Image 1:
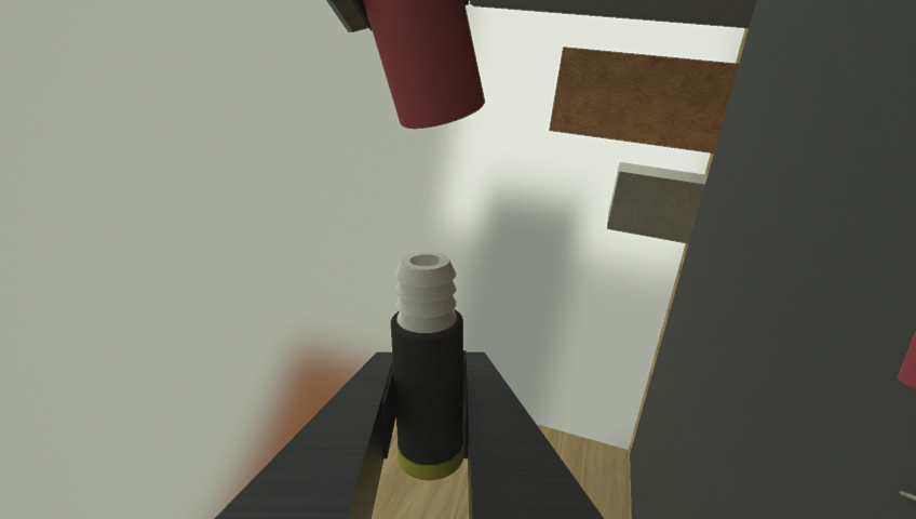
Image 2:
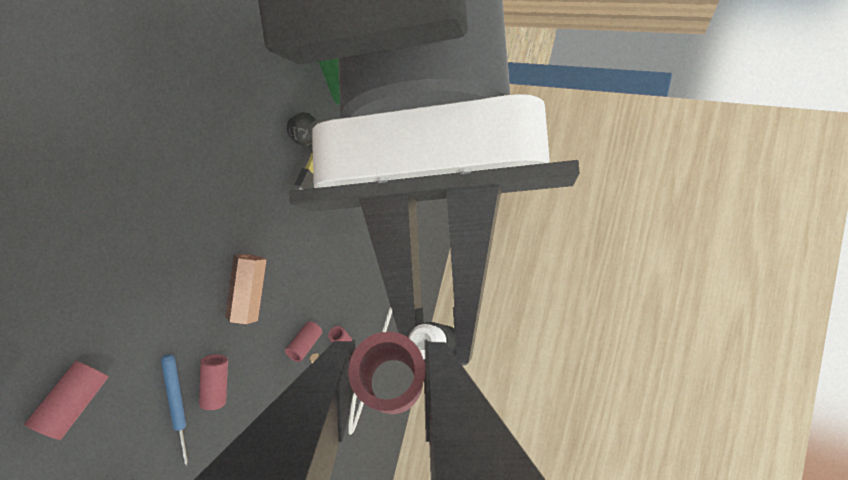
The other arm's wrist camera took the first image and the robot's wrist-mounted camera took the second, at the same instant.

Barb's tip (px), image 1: [425, 260]
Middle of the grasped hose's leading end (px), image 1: [442, 113]
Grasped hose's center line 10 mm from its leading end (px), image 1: [429, 60]
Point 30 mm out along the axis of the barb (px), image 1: [420, 98]
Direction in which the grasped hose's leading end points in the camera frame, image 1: [0.23, 0.84, 0.50]
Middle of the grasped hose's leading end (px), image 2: [393, 382]
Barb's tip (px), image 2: [423, 341]
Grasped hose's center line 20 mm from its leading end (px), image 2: [389, 375]
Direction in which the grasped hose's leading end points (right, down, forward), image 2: [-0.02, 0.37, 0.93]
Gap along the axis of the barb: 26 mm
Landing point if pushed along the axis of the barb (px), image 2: [414, 376]
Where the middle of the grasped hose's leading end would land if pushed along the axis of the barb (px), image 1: [444, 239]
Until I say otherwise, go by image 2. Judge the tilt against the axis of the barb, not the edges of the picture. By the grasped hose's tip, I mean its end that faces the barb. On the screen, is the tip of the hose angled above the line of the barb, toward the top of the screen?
No
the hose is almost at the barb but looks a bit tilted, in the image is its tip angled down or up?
its tip is angled down.
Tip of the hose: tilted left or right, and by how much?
Left by 13°
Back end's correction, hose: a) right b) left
b
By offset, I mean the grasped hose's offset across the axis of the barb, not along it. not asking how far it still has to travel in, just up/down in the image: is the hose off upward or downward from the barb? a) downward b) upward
a
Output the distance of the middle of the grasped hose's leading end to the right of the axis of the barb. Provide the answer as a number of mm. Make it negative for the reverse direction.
-3
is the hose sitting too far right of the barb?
no
